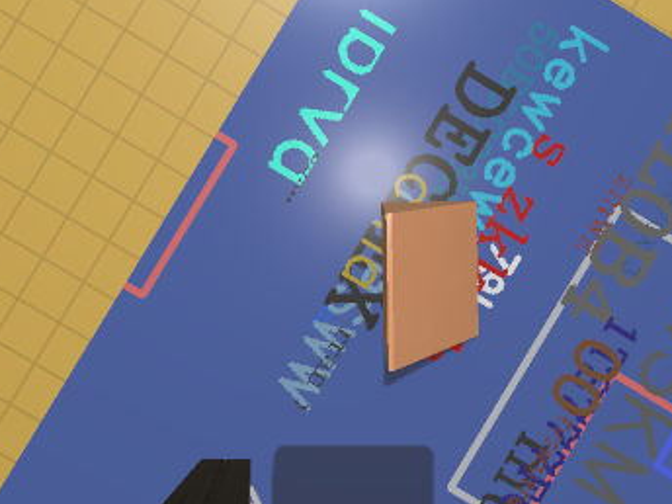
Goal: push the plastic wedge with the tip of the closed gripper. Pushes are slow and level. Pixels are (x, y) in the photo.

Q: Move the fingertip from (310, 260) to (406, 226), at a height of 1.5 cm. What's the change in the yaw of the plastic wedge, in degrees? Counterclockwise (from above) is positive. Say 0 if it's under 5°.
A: -28

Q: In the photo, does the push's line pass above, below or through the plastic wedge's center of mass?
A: Above it

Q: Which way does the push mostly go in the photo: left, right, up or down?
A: right
